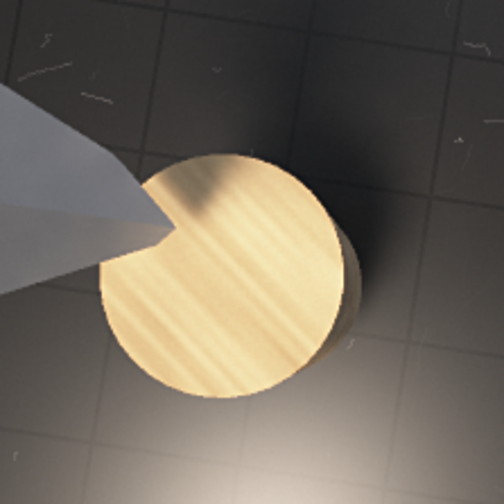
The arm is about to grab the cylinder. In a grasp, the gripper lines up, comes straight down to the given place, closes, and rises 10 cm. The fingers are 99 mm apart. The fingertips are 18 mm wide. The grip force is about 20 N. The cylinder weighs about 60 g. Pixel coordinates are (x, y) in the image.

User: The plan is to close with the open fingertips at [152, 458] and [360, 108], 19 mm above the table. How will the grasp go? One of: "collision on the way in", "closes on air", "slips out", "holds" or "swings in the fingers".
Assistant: holds
